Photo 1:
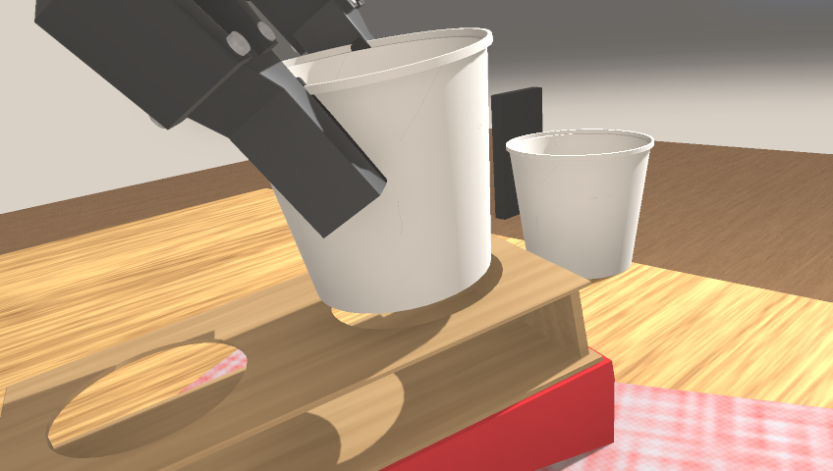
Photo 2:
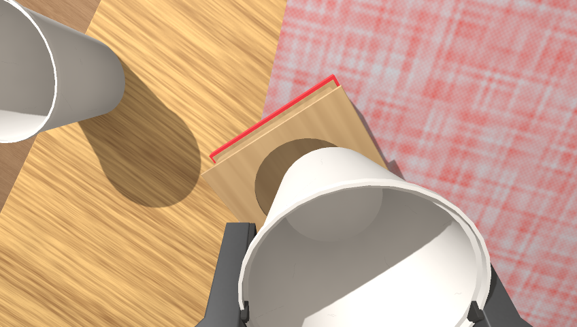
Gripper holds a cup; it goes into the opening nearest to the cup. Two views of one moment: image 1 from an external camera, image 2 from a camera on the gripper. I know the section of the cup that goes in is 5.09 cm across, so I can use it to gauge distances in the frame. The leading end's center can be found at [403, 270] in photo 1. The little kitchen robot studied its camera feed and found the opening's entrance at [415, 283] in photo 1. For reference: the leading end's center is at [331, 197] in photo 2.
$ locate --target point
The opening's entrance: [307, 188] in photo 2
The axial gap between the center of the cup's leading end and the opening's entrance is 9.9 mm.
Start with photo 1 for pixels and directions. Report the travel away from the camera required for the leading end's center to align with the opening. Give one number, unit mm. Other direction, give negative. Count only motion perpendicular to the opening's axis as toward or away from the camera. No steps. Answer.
+10.8
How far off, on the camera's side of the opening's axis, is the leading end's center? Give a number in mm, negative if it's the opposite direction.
+10.8
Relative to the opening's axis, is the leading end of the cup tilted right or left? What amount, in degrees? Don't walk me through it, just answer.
Left, 2°
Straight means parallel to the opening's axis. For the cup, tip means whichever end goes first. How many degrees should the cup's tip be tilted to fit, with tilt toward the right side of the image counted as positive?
2°
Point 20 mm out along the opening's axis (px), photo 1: [400, 224]
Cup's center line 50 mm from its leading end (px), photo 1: [367, 100]
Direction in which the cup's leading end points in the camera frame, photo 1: [0.18, 0.91, 0.36]
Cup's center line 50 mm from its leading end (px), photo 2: [353, 268]
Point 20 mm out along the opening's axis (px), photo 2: [309, 208]
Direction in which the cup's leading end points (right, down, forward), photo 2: [0.00, -0.33, 0.94]
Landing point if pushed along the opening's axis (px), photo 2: [328, 188]
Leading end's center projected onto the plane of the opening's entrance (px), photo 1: [411, 300]
